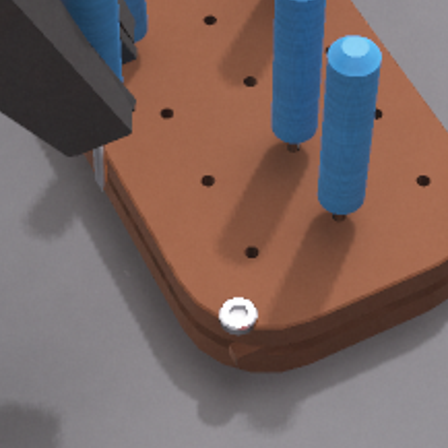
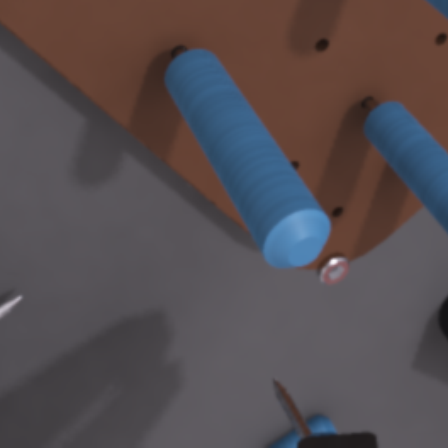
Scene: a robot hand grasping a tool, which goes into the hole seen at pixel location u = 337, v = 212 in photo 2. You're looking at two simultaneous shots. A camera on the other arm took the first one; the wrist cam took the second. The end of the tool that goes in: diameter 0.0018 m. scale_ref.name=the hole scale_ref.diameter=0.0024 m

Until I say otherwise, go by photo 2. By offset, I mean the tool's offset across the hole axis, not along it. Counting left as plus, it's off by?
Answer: 22.6 mm
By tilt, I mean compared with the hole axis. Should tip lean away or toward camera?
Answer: toward
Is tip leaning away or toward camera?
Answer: away
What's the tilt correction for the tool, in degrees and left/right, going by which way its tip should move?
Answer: 3.0° right
